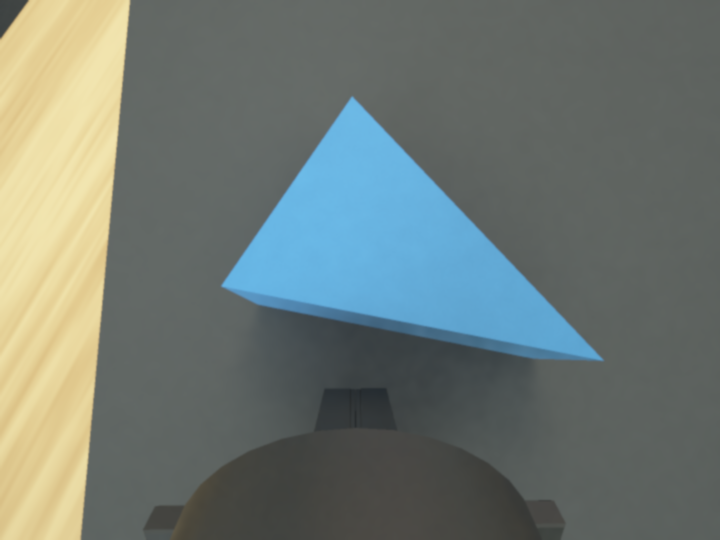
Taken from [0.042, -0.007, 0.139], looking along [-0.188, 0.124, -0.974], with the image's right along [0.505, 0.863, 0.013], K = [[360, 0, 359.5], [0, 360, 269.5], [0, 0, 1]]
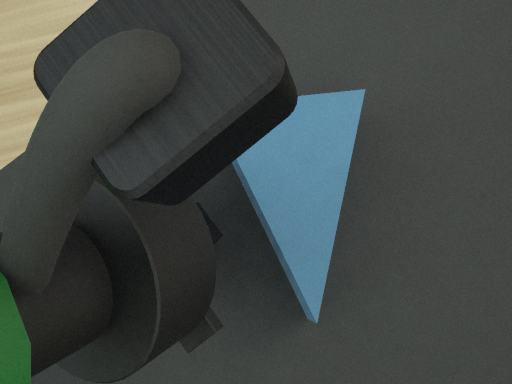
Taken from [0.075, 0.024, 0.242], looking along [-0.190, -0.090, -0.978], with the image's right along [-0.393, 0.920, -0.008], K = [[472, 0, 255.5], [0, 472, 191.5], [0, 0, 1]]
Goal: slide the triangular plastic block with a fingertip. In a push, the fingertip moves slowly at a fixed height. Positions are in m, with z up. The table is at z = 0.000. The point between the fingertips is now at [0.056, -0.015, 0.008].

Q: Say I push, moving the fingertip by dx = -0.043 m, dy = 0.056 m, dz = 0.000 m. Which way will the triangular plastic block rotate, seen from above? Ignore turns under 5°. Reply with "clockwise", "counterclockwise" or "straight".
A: counterclockwise

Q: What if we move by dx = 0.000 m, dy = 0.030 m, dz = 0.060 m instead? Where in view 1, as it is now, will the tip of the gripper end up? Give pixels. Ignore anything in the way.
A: [487, 359]
